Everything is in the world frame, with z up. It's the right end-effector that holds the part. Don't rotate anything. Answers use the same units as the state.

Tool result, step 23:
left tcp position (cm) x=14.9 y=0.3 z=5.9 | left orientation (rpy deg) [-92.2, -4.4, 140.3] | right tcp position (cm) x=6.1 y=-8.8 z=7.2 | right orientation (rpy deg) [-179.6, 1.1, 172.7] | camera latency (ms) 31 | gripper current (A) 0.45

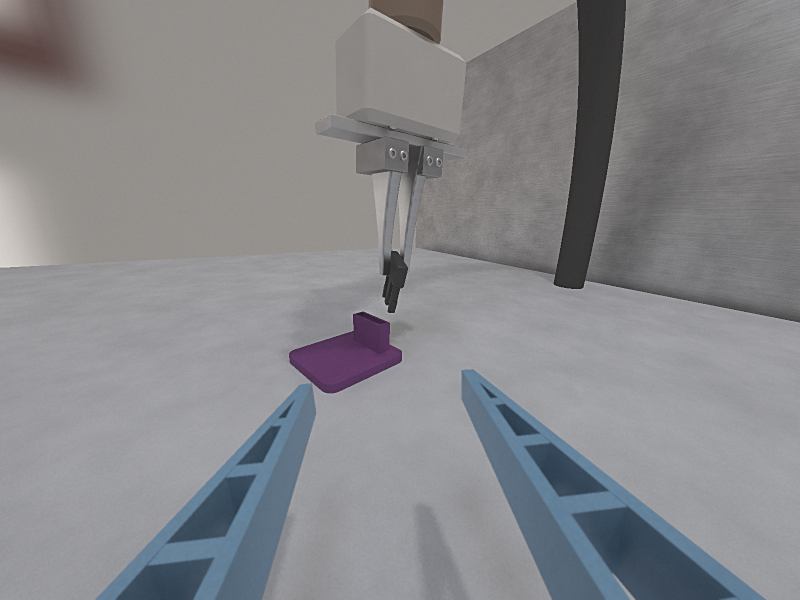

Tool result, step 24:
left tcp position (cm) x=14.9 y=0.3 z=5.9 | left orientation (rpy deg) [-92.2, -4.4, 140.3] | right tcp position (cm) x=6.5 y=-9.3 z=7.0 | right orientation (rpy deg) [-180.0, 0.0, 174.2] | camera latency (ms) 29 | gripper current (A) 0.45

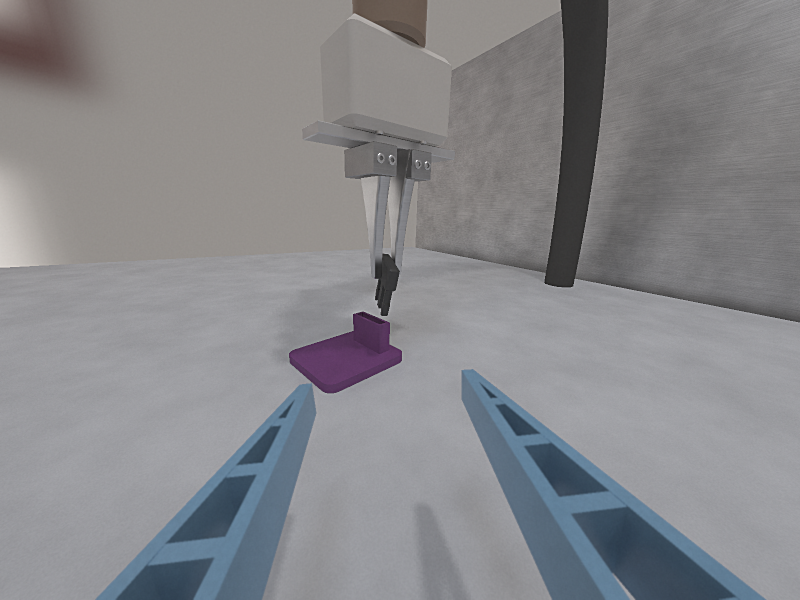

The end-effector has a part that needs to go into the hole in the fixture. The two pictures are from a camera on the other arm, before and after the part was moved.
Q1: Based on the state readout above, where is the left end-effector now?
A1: x=14.9 y=0.3 z=5.9
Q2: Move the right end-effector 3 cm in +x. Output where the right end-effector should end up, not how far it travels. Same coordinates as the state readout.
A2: x=9.5 y=-9.3 z=7.0
